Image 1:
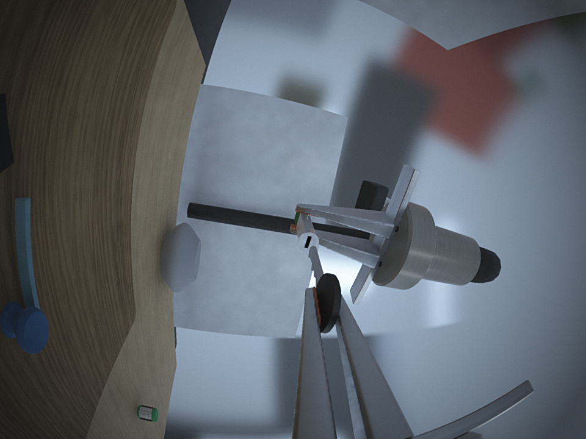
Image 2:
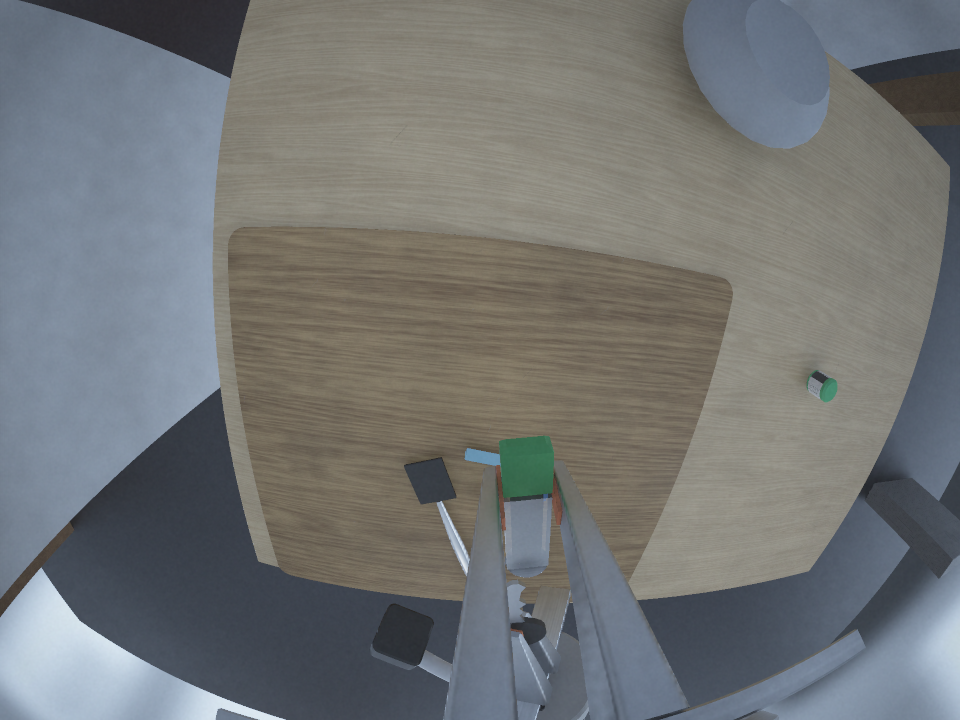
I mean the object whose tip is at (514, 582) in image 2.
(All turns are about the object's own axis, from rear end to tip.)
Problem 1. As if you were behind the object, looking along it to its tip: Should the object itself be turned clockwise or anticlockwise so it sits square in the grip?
Anticlockwise
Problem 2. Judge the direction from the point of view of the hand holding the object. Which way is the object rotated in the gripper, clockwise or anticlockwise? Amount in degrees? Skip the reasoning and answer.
21 deg clockwise
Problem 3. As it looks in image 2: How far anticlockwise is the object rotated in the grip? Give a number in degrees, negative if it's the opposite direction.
21
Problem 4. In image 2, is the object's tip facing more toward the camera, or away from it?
Toward
